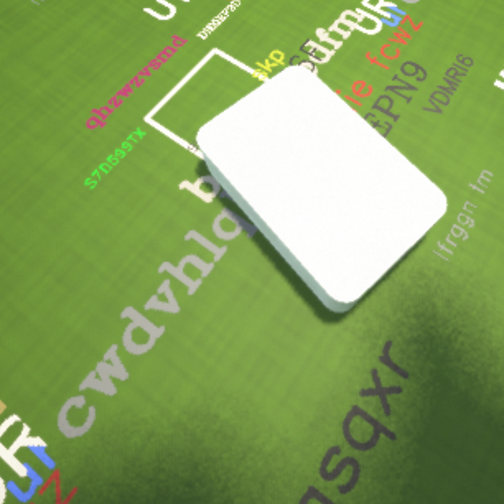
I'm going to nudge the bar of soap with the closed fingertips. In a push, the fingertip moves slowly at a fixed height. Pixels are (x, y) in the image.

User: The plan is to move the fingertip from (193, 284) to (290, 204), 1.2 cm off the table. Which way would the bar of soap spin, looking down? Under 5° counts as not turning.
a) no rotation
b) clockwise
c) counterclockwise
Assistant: a
